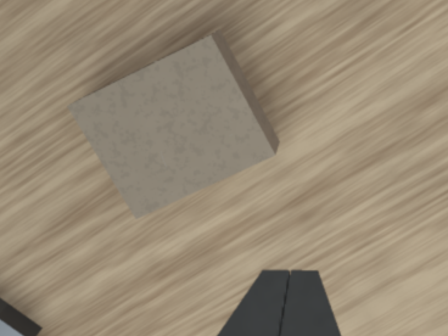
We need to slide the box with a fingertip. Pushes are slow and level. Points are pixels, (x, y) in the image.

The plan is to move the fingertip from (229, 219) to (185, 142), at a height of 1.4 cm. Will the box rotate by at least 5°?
No.
